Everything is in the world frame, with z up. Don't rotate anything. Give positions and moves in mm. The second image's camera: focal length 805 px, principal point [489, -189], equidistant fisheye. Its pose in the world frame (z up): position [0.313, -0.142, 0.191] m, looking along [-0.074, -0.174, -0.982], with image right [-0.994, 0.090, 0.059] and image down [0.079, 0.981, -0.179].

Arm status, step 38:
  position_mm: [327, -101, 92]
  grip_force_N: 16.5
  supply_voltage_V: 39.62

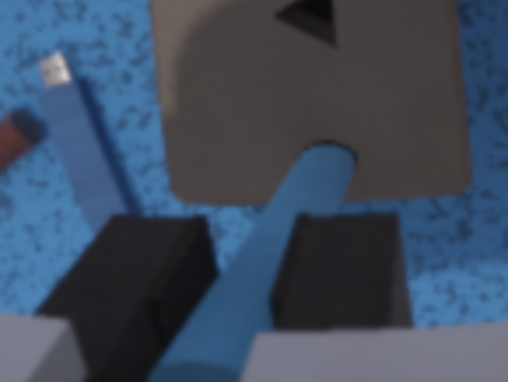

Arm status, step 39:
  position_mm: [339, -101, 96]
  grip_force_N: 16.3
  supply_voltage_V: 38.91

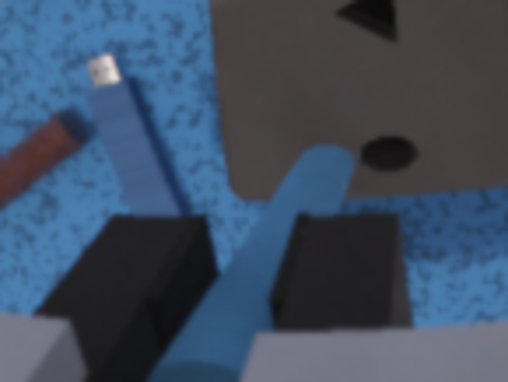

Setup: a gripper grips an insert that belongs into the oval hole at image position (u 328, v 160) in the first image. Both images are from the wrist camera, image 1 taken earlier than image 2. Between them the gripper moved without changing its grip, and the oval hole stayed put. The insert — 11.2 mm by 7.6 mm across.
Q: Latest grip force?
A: 16.3 N
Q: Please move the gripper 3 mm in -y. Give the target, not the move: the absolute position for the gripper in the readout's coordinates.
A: [339, -104, 96]
